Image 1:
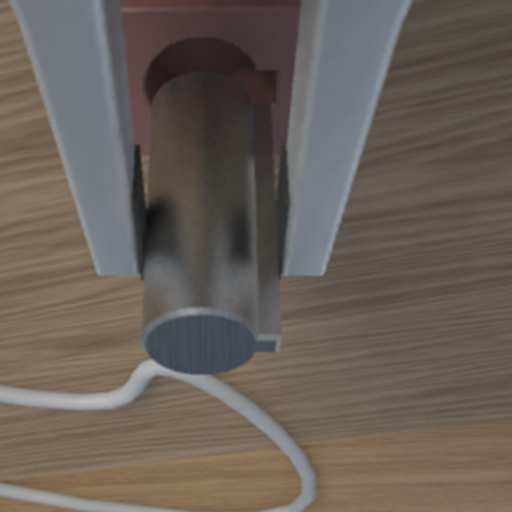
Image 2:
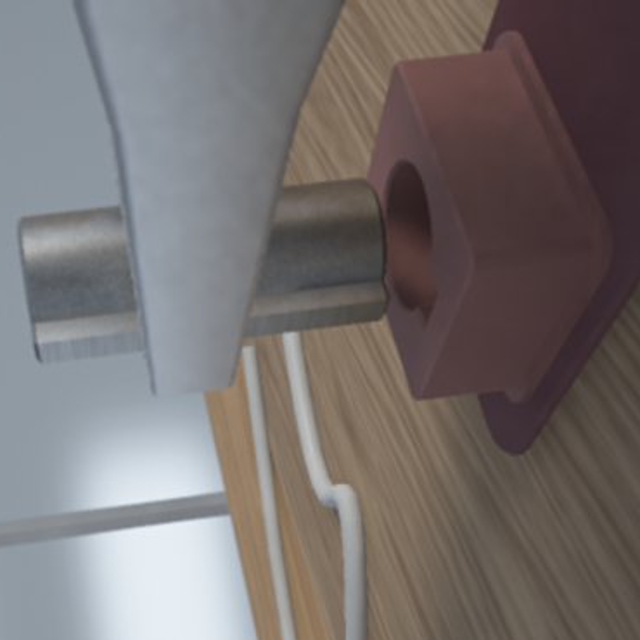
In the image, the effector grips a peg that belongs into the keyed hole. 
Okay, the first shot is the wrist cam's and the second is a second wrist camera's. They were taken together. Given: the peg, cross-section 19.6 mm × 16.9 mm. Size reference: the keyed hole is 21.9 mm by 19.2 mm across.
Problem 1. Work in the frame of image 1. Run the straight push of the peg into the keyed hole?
Yes. It's lined up and straight, so slide it straight in.
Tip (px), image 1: [202, 112]
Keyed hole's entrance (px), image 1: [202, 89]
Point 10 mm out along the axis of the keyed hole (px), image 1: [202, 134]
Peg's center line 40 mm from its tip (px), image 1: [201, 314]
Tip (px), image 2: [367, 243]
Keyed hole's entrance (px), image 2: [404, 238]
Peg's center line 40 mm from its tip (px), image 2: [68, 279]
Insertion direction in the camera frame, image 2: [0.99, -0.14, 0.07]
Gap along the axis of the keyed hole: 5.1 mm
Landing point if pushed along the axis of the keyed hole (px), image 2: [404, 238]
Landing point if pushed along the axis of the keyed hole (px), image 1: [202, 90]
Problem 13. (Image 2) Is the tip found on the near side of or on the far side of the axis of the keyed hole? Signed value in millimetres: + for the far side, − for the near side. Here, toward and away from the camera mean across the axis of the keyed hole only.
0.0
